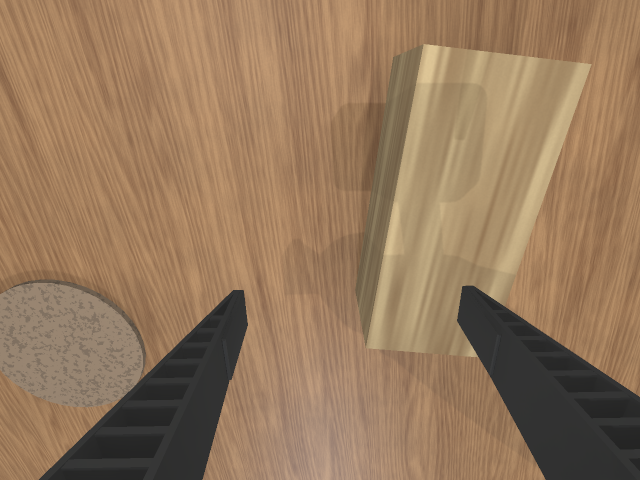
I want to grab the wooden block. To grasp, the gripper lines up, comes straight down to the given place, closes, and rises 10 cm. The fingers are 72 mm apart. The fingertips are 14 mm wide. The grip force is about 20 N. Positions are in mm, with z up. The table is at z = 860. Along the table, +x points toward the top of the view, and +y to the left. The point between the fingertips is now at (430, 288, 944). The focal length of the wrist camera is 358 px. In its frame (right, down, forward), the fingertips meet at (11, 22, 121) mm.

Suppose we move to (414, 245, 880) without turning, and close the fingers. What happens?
It's held firmly, and lifts cleanly.
